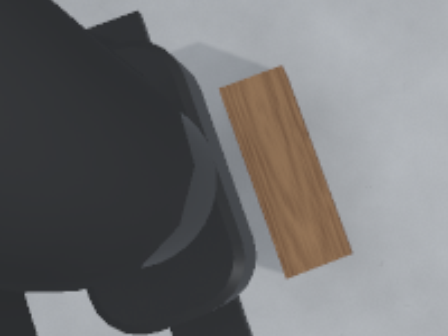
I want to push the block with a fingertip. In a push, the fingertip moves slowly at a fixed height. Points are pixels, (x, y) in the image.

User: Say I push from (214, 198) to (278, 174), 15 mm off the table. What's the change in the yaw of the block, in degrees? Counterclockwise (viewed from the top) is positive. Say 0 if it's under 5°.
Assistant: 0
